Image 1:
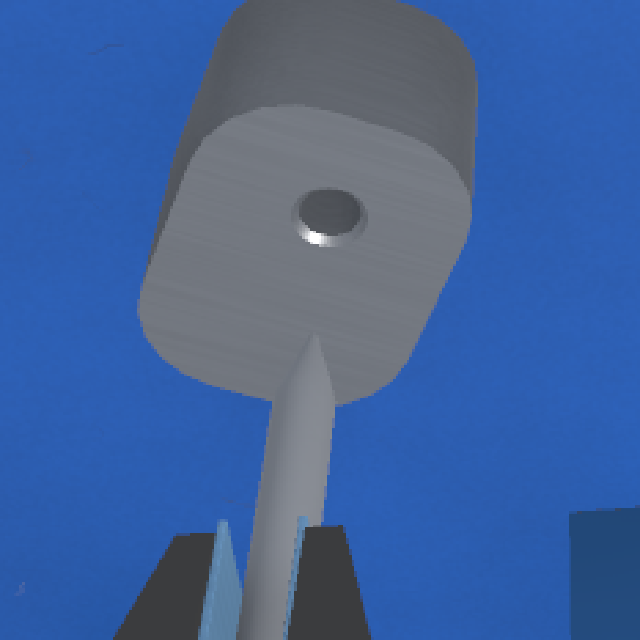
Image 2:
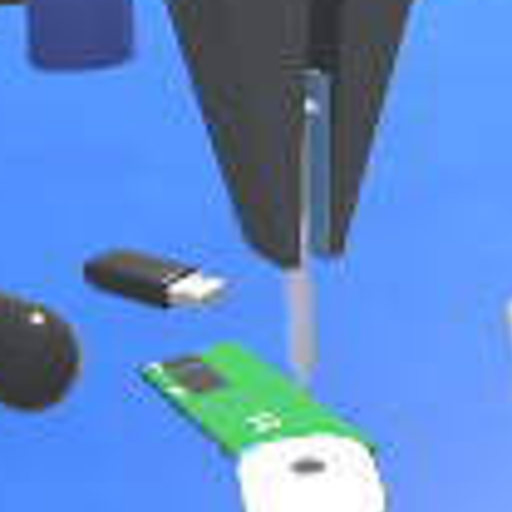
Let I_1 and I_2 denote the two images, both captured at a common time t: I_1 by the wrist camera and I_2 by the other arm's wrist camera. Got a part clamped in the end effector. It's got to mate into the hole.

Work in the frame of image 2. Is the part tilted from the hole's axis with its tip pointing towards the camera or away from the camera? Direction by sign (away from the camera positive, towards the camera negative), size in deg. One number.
0
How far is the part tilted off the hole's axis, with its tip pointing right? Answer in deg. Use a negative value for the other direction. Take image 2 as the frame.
0
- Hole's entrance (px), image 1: (329, 217)
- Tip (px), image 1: (313, 337)
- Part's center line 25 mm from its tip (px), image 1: (281, 572)
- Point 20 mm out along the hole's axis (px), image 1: (307, 374)
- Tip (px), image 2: (303, 393)
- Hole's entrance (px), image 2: (307, 466)
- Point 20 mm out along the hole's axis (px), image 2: (301, 371)
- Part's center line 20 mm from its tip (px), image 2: (297, 293)
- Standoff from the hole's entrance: 0.0155 m
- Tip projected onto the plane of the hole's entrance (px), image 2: (308, 466)
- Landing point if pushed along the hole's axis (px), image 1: (329, 218)
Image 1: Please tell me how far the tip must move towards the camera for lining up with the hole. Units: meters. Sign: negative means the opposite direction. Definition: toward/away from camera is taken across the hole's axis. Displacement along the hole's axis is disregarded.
0.0002
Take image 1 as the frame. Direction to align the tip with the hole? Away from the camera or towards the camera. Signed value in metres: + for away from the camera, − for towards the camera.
-0.0002
